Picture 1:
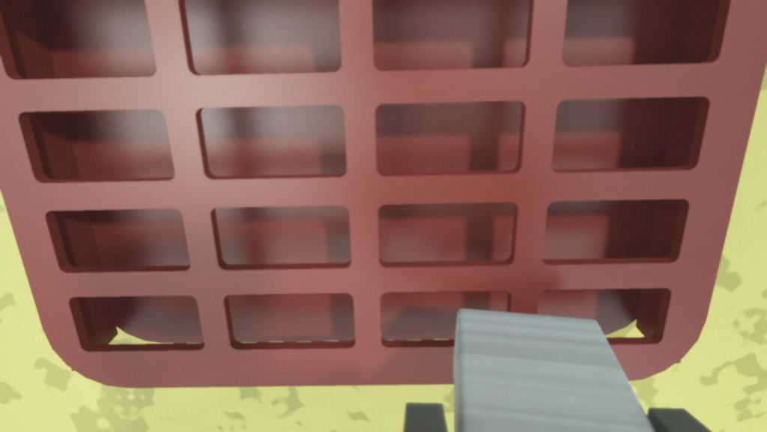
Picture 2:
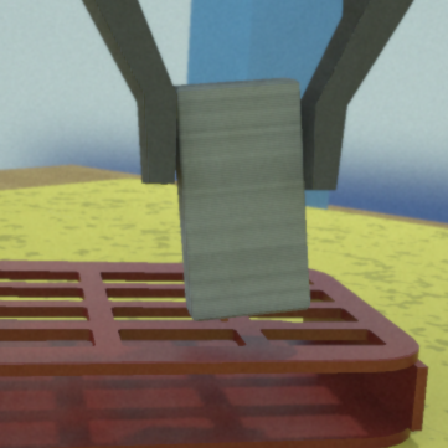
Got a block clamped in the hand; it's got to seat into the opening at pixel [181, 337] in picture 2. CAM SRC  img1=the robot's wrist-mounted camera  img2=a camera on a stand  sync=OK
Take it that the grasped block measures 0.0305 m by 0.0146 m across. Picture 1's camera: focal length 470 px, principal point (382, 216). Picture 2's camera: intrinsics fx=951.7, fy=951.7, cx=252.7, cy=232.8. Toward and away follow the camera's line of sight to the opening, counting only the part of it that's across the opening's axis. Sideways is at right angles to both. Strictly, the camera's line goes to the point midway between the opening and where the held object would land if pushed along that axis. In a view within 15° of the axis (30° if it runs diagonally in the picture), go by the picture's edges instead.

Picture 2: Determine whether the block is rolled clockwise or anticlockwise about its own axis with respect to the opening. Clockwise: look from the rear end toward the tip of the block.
Clockwise

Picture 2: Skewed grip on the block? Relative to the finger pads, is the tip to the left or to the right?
Right

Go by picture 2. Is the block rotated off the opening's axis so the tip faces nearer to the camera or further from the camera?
Further

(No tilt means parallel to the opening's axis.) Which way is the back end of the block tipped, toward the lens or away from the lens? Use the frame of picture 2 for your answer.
Toward the lens

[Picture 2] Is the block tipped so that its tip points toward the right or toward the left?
Its tip points toward the right.

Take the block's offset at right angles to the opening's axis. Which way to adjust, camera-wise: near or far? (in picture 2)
Near.

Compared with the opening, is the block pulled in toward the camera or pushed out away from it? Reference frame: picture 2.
Pushed out
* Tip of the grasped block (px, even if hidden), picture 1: (522, 339)
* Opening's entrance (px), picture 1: (445, 319)
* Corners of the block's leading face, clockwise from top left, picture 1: (461, 309), (593, 321), (583, 369), (457, 357)
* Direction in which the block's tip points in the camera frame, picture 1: [0.14, -0.33, 0.93]
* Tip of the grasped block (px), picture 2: (247, 308)
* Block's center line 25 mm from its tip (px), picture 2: (241, 214)
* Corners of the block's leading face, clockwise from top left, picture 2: (189, 308), (295, 296), (307, 309), (195, 321)
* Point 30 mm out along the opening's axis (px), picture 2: (187, 222)
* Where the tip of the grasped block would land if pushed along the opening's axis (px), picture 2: (245, 337)
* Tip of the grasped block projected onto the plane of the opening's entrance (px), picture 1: (513, 321)

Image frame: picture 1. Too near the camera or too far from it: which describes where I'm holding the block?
Too far from it.

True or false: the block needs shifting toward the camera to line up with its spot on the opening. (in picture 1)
True
